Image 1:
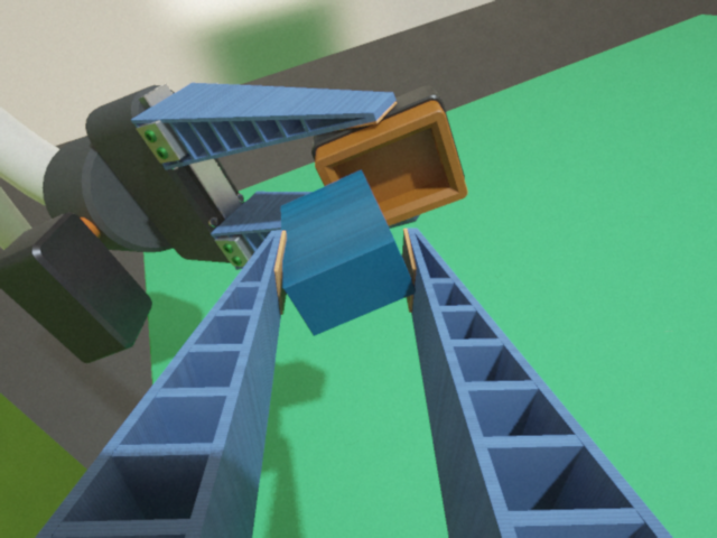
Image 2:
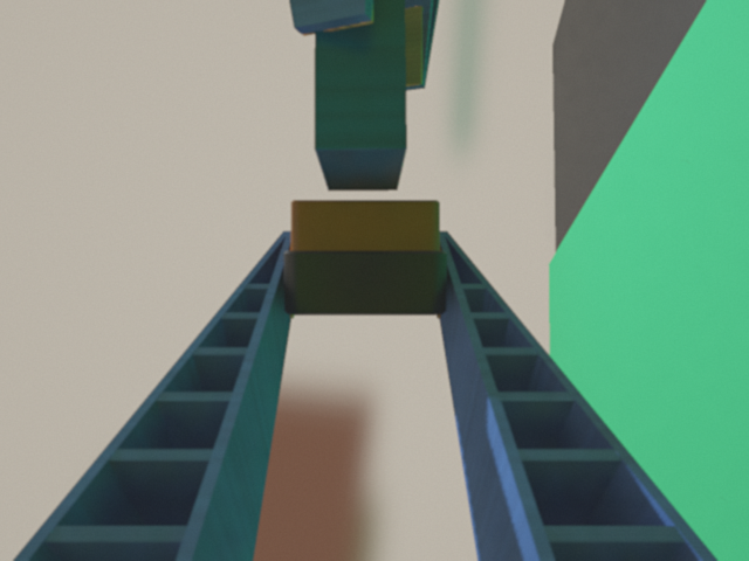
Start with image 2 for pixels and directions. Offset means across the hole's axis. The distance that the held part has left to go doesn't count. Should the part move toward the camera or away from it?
away

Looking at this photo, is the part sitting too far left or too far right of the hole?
It's sitting too far left.

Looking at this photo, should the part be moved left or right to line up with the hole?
It should be moved right.

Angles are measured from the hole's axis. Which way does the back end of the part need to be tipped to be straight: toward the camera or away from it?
The back end needs to be tipped toward the camera.

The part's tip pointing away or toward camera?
toward

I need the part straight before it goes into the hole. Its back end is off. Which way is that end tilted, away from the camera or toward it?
Away from the camera.
